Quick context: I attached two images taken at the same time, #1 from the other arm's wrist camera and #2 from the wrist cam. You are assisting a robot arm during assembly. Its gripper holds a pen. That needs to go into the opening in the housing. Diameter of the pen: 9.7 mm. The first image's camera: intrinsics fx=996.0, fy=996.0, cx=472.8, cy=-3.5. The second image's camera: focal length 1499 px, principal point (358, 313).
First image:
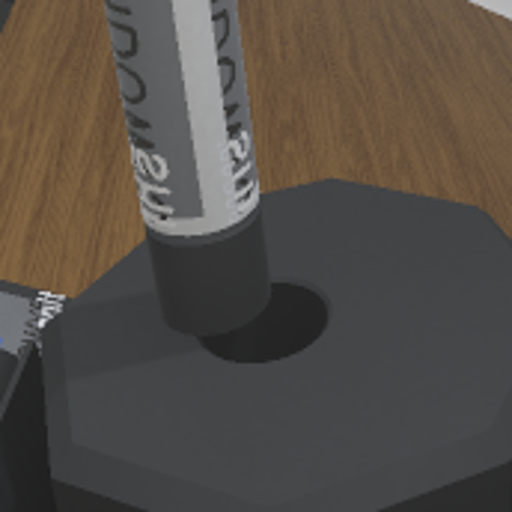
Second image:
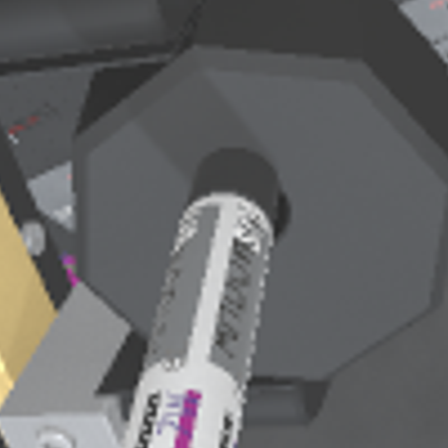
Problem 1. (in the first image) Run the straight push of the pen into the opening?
Not yet. Tilt the pen's rear end 2 degrees away from the viewer, pivoting on its leading end. Shift the pen 3.9 mm to the right and 2.2 mm toward the viewer. Then slide it straight in.
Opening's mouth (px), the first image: (264, 317)
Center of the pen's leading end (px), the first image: (217, 306)
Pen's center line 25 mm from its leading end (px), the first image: (179, 54)
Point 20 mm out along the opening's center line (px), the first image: (244, 113)
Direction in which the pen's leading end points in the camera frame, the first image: [0.02, 0.92, 0.39]
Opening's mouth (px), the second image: (240, 212)
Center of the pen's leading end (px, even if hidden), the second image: (237, 180)
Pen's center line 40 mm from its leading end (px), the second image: (189, 403)
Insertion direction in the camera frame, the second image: [0.00, -0.58, 0.81]
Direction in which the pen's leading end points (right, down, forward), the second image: [0.04, -0.58, 0.81]
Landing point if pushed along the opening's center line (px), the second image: (237, 178)
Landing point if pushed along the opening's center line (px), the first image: (217, 309)
